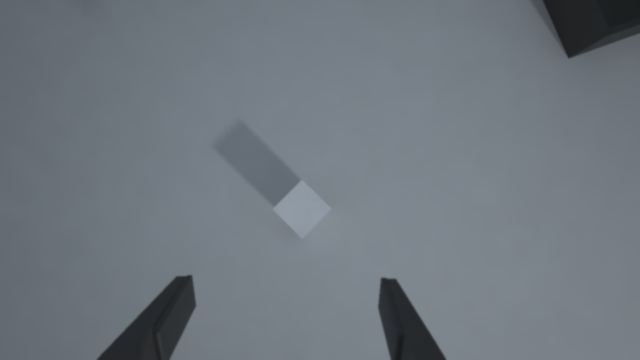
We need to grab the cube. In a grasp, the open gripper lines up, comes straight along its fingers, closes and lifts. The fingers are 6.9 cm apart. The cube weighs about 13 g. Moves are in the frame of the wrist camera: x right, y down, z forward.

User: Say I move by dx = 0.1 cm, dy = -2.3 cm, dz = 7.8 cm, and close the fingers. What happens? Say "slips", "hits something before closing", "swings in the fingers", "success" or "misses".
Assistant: success

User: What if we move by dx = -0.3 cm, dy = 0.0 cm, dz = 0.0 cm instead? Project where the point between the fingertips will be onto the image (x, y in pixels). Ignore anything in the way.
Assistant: (280, 291)

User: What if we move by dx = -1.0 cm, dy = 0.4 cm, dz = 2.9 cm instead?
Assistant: (271, 278)

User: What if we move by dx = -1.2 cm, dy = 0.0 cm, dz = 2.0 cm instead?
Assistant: (263, 275)

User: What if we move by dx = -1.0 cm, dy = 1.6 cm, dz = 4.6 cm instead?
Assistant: (277, 291)
